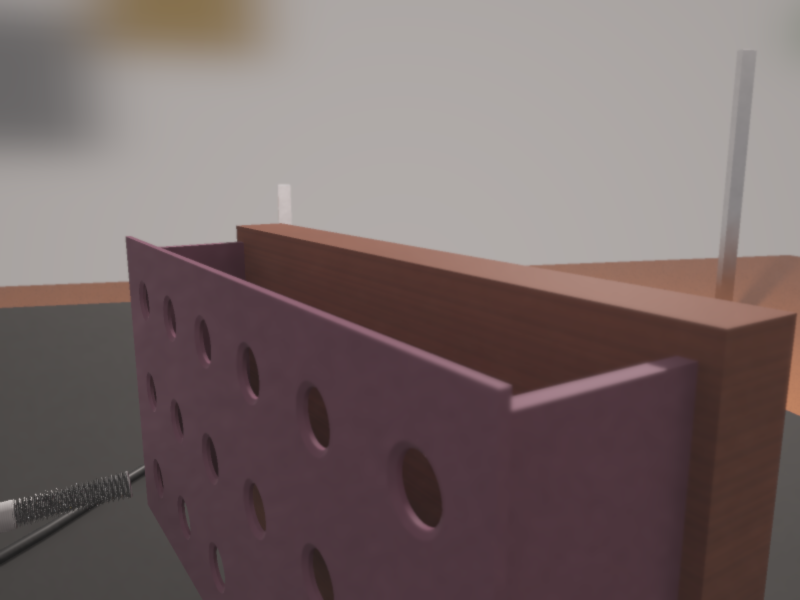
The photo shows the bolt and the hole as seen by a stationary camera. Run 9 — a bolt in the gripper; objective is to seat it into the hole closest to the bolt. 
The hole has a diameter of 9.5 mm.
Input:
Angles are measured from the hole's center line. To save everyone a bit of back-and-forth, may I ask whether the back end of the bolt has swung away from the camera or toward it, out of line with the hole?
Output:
Away
